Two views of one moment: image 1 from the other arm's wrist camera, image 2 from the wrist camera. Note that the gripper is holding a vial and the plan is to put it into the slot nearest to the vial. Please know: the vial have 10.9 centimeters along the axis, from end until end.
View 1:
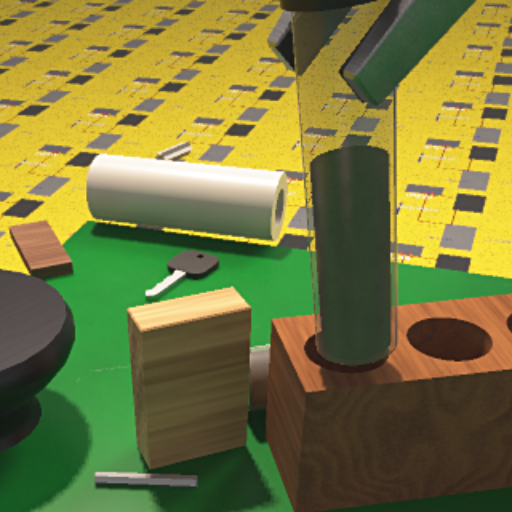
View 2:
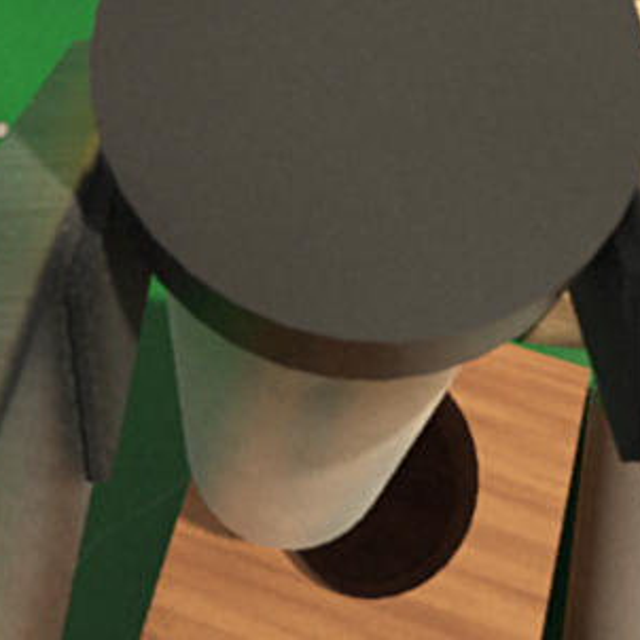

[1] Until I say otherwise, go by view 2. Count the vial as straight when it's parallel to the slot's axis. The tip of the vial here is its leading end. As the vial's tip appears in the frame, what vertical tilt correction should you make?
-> Tip tilted up
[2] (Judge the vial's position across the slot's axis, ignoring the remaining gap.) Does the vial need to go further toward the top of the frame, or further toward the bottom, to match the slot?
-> Further toward the bottom
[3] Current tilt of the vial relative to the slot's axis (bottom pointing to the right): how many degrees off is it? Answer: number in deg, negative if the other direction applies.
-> -5.5
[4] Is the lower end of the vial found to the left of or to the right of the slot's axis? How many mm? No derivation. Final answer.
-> left, 9.8 mm
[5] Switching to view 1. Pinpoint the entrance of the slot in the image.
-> (346, 349)
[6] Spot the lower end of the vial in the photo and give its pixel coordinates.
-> (356, 346)
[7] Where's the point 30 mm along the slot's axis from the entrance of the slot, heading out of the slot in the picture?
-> (356, 268)
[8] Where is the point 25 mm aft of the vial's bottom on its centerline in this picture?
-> (353, 275)
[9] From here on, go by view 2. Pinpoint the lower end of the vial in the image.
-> (289, 433)
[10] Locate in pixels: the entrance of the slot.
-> (367, 470)
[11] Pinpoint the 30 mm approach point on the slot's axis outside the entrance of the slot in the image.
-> (368, 458)
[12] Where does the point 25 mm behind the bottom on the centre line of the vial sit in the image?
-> (298, 388)
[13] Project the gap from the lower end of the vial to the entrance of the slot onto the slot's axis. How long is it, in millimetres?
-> 7.9 mm
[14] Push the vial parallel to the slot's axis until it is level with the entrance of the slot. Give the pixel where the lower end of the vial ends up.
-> (292, 437)
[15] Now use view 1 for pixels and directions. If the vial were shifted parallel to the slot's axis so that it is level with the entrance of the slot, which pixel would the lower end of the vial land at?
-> (353, 366)
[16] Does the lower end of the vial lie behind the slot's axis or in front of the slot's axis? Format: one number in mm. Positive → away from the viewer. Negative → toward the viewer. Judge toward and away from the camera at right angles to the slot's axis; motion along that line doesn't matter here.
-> -10.0
